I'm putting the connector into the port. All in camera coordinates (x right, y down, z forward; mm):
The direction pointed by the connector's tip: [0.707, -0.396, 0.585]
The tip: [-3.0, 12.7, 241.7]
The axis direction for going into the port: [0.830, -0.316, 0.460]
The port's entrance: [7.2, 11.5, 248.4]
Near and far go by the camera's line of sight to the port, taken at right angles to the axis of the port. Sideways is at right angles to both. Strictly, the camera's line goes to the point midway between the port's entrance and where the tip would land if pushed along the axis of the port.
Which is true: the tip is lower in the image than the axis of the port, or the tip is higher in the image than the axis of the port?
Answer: Higher

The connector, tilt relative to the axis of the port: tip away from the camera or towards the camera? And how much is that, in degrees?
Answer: 8° away

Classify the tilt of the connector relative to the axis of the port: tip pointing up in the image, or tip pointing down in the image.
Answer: Up

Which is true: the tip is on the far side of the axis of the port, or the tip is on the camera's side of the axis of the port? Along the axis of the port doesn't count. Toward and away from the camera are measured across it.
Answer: Camera's side
